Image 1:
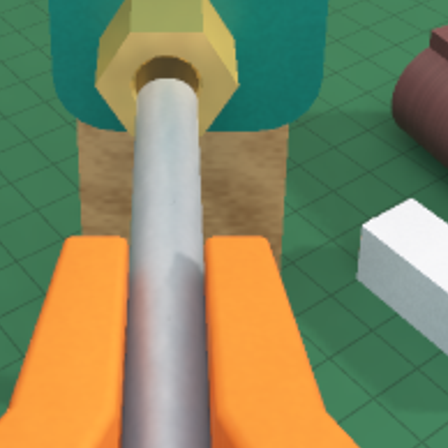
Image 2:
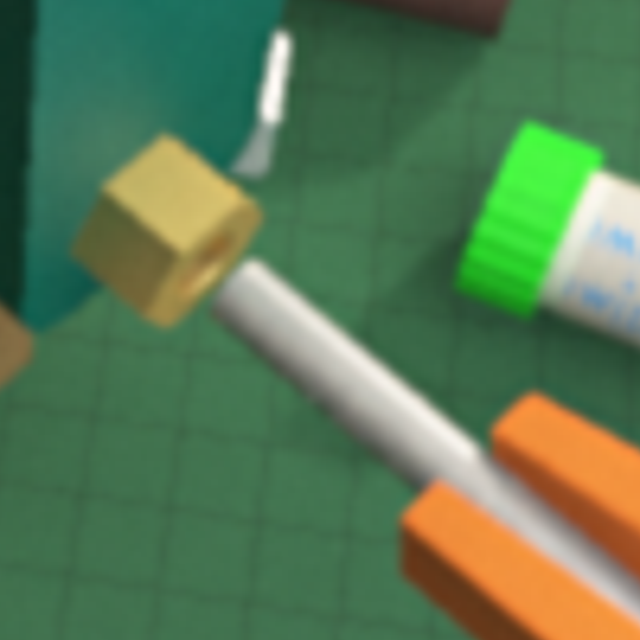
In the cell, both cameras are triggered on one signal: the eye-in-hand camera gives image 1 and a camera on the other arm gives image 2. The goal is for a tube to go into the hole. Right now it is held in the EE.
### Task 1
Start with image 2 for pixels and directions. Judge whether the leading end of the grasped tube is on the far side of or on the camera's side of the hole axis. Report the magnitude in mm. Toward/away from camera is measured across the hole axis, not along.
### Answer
0.1 mm to the camera's side
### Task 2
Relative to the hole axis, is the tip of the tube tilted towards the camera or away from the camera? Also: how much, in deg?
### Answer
0 degrees
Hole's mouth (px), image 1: [166, 86]
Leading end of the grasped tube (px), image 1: [166, 103]
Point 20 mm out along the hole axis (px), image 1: [166, 204]
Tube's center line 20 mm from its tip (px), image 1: [166, 229]
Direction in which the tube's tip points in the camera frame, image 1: [0.00, -0.45, 0.89]
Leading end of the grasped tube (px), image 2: [233, 288]
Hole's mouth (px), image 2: [205, 265]
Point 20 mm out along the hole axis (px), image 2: [369, 404]
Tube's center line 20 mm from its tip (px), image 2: [400, 430]
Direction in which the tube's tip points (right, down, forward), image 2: [-0.67, -0.63, 0.38]
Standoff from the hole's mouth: 3.6 mm
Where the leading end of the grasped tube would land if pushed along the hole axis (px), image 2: [205, 264]
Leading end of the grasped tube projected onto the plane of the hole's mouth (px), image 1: [166, 85]
